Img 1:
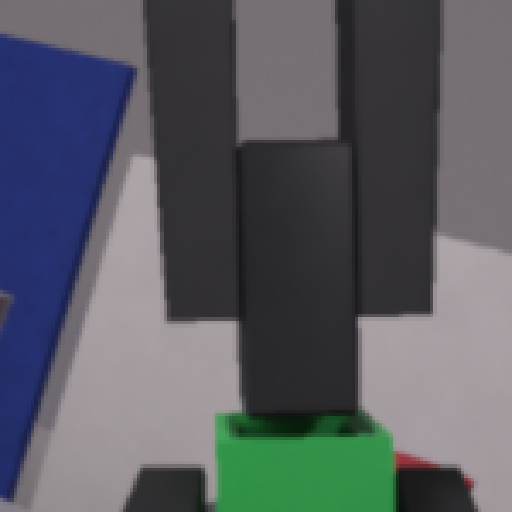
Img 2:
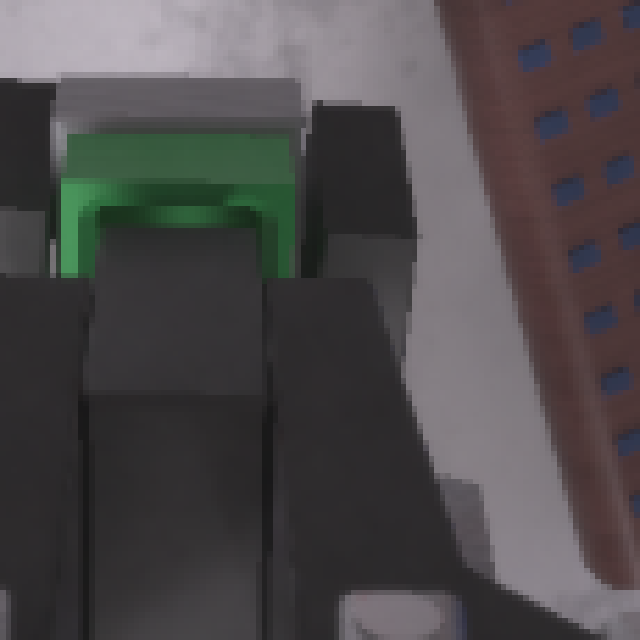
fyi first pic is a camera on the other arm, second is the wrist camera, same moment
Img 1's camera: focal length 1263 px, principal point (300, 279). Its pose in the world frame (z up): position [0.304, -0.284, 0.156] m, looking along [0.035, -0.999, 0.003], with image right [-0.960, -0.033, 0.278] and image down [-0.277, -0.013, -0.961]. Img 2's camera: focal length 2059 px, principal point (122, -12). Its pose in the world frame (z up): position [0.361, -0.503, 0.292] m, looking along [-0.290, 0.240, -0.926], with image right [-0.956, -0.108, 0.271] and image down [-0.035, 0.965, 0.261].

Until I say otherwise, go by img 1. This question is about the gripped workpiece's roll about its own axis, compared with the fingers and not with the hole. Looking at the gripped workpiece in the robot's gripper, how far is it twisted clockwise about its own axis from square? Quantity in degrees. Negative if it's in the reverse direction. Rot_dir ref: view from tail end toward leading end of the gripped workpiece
0.0

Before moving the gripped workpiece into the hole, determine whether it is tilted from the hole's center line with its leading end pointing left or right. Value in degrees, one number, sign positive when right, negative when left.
+0.1
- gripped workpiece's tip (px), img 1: (296, 407)
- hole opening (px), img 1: (296, 423)
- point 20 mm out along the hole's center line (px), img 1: (293, 256)
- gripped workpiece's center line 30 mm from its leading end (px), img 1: (291, 156)
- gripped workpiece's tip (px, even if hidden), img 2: (177, 334)
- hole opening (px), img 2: (176, 327)
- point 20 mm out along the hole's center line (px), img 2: (176, 441)
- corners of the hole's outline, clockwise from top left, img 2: (93, 211), (262, 212), (258, 439), (94, 437)
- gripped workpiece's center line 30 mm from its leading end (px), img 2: (175, 522)
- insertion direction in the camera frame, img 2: [0.03, -0.27, 0.96]
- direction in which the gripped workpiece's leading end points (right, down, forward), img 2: [0.03, -0.27, 0.96]
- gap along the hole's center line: 1.9 mm
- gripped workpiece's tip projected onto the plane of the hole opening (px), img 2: (177, 324)
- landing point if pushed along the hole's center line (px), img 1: (296, 423)
